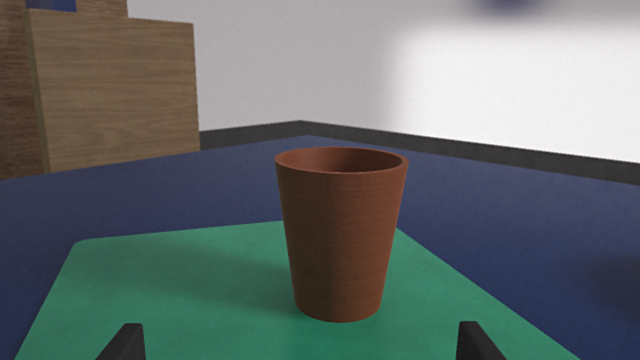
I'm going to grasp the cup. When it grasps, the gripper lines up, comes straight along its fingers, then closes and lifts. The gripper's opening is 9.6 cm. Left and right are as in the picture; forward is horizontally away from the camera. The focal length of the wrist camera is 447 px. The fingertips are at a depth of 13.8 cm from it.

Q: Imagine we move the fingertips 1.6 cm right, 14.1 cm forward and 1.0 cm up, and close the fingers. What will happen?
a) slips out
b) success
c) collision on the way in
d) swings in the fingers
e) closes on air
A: b

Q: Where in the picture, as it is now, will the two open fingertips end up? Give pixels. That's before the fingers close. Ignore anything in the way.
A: [259, 194] and [416, 194]

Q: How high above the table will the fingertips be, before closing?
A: 6.7 cm

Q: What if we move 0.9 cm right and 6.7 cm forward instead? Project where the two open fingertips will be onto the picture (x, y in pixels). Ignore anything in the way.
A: [220, 260] and [431, 260]

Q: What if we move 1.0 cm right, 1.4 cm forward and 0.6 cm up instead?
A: [189, 311] and [474, 309]

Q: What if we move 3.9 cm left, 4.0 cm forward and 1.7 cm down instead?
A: [87, 327] and [327, 325]
